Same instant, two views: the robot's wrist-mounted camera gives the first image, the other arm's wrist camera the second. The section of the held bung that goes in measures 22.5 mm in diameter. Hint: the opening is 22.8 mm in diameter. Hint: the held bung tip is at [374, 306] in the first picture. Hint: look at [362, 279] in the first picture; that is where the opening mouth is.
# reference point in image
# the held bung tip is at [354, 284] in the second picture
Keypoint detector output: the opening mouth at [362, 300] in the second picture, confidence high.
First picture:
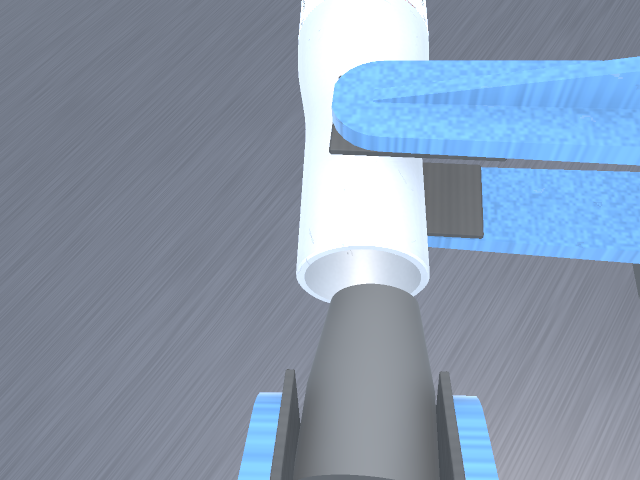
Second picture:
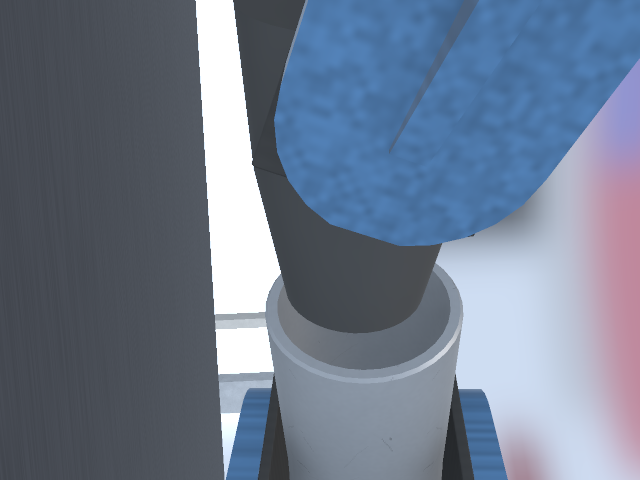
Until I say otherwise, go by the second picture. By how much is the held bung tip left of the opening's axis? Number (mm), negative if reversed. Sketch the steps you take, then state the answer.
Tip at [354, 284], opening at [362, 300]
Gap along the axis ≈ 5.3 mm
Pushed straight in, it lands at [354, 313]
Its miss has a component of 8.4 px left
Scale that way ≈ 7.65 px/mm
Offset = 8.4 / 7.65 = 1.1 mm
So: 1.1
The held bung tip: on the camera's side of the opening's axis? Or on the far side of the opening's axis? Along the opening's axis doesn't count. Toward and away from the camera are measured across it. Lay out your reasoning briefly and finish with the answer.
The second picture: tip at [354, 284], opening at [362, 300]
The first picture: tip at [374, 306], opening at [362, 279]
Let g be the gap along the axis, d the offset away from the second picture's camera, and s the offset to the right in the second picture
s ≈ -1.1 mm
In the second picture it looks 2.1 mm out along the axis: 0.7 g + 0.71 d + 0.01 s = 2.1
In the first picture it looks 2.3 mm across the axis (right is positive): -1.0 d - 0.02 s = 2.3
Solving: g = 5.3 mm, d = -2.3 mm
So: camera's side
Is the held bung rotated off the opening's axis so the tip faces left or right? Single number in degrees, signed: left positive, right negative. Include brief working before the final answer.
Tip at [354, 284]
10 mm back along its center line: [356, 217]
If it were straight, that would be at [352, 220]
The difference has a component of 4.4 px right
At about 8.81 px/mm, that's 4.4 / 8.81 = 0.5 mm
Its tail end leans asin(0.5 / 10) = 3° that way, so its tip points left
So: 3
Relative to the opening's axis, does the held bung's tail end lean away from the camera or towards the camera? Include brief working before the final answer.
If it were straight, the held bung would be seen about 46° from end-on
It's seen about 49° from end-on
Its tail end leans 49 - 46 = 3° away from the camera, so its tip points towards the camera
So: away
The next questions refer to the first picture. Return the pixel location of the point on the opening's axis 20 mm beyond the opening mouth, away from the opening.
[362, 378]
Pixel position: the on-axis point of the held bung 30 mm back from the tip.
[366, 467]
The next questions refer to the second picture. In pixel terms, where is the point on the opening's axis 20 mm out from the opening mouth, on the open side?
[361, 173]
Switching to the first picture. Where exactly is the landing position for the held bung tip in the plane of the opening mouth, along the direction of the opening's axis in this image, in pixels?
[374, 282]
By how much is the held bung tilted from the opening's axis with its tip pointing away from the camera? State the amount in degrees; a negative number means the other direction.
3
